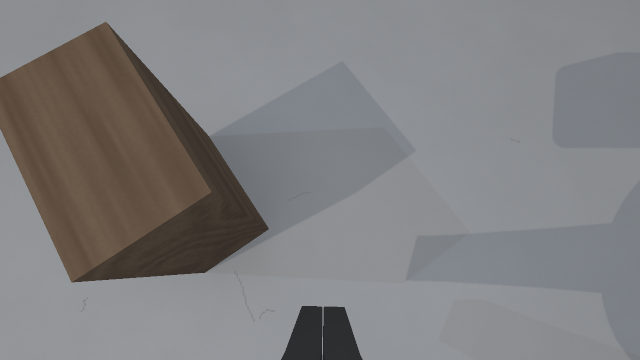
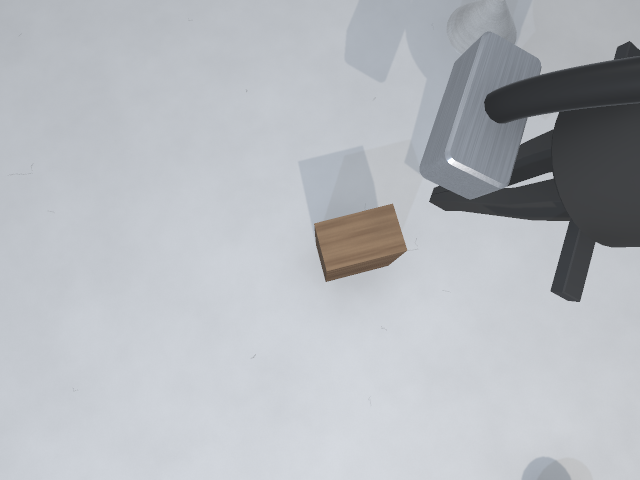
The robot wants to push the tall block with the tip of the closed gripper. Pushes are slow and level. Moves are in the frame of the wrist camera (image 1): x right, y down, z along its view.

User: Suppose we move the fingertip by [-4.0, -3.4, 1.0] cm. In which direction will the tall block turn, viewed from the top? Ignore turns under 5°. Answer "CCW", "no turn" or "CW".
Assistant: no turn

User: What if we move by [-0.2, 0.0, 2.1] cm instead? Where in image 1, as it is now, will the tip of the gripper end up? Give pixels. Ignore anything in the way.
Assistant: [317, 301]

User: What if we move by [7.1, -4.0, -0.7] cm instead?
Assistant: [639, 172]
